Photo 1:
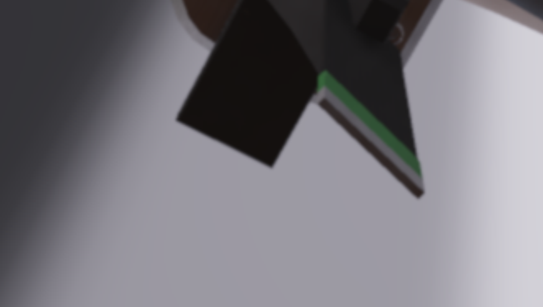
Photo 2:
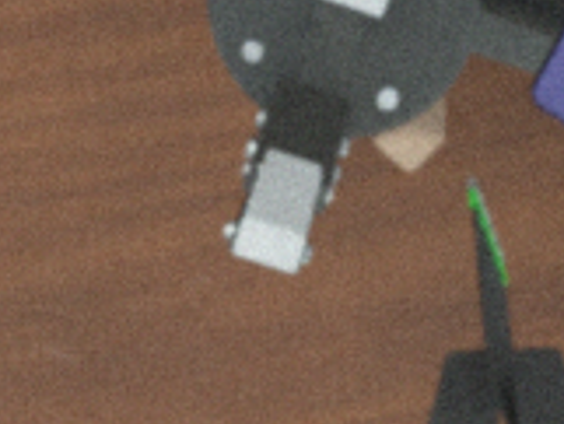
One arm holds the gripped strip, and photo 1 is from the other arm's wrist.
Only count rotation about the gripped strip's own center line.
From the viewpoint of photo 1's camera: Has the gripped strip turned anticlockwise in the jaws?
no
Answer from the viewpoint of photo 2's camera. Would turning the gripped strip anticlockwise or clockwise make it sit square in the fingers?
clockwise
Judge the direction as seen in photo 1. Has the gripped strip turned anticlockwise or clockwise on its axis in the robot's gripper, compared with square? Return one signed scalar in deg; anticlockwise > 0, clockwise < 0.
-17
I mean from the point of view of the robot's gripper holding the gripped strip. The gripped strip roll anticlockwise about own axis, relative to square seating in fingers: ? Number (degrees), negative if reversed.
+17
